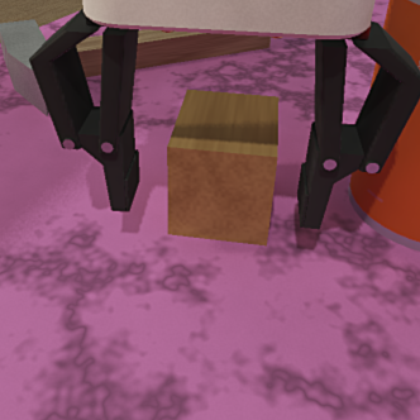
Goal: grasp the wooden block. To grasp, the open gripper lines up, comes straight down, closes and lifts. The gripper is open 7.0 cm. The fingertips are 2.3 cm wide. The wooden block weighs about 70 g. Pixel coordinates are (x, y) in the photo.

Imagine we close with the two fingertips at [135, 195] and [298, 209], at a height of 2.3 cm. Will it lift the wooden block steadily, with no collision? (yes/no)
yes
